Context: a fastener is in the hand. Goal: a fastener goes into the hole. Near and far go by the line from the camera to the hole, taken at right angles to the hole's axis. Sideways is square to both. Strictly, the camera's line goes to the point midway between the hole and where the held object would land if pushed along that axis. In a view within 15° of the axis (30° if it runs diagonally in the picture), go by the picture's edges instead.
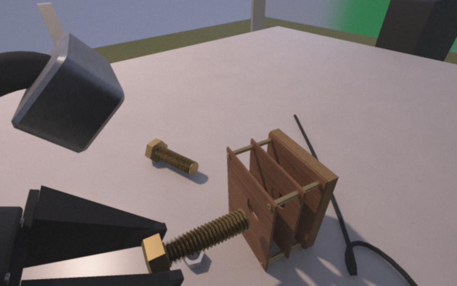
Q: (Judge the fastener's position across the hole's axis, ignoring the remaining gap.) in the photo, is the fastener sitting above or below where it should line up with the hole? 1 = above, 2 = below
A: 2
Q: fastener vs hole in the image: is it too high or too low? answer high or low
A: low
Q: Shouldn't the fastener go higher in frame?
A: Yes
